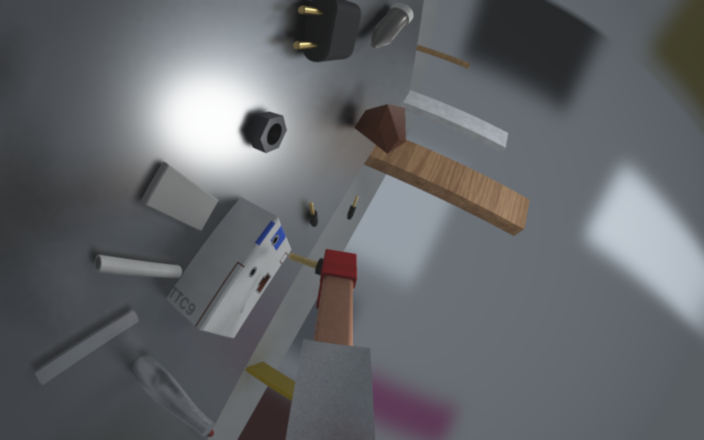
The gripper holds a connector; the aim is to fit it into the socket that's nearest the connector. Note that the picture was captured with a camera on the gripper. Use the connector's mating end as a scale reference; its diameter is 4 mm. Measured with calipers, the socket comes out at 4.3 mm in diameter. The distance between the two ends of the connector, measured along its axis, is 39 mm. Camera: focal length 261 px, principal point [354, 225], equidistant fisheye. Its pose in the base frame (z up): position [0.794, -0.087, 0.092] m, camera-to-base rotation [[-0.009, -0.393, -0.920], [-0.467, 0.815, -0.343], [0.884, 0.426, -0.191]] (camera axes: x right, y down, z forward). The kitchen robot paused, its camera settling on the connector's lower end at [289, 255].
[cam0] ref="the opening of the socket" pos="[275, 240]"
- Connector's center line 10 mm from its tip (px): [305, 261]
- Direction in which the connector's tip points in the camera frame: [-0.94, -0.28, 0.18]
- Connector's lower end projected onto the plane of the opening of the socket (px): [275, 247]
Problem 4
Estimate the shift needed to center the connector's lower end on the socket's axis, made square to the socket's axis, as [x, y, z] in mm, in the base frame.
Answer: [5.4, -2.8, 0.0]
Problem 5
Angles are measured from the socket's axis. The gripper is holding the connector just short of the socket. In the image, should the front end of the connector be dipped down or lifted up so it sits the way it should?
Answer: up
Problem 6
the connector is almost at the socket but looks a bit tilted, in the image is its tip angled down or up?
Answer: its tip is angled down.
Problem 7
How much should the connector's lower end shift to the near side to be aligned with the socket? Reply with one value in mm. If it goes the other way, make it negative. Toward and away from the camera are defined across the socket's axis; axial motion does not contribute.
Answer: 5
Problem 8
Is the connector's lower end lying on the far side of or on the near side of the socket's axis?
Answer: Far side
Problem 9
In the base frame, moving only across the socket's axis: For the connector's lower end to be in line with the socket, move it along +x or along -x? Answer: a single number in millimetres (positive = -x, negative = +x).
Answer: -5
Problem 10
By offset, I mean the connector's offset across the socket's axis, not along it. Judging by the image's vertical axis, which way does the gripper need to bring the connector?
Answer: Up
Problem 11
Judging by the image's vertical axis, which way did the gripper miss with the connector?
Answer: Down
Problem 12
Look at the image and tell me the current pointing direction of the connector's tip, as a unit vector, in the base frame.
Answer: [-0.05, 0.15, -0.99]
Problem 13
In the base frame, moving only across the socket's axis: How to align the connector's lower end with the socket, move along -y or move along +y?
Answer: -y
